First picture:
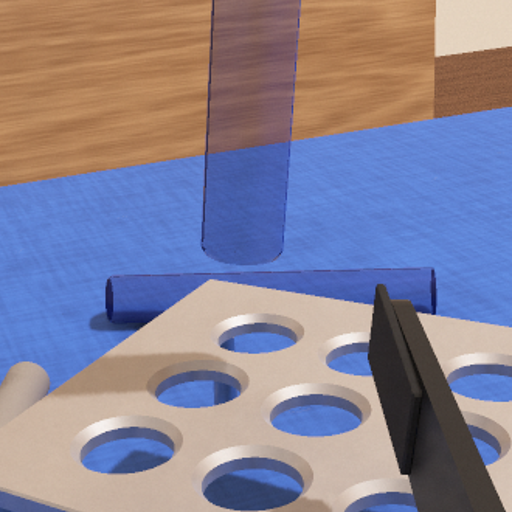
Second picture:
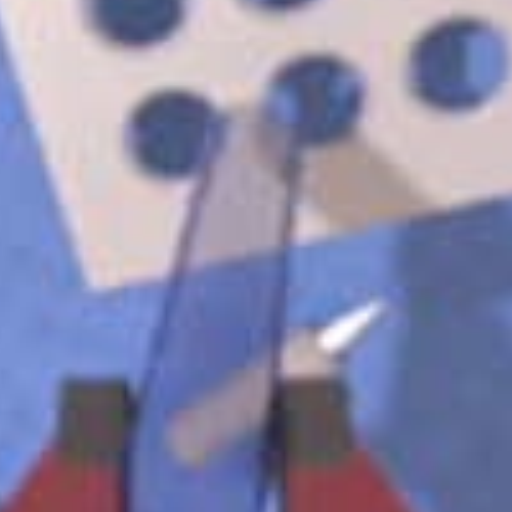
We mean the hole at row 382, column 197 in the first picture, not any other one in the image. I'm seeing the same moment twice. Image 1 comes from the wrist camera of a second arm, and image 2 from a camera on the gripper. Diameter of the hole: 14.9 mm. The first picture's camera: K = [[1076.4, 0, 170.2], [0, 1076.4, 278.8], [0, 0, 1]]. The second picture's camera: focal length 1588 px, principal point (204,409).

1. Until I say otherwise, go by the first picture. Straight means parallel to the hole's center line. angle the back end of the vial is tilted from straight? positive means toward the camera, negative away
-1.7°

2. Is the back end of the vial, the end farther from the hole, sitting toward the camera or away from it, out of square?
Away from it

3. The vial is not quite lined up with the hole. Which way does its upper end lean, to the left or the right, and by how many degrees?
To the right, 5.9°

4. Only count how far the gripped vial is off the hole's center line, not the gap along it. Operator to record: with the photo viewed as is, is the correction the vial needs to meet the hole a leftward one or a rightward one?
Leftward

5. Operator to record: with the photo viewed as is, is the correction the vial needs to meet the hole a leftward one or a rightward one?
Leftward

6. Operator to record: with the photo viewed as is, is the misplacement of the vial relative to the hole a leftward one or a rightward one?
Rightward

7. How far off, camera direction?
5.7 mm too far from the camera.
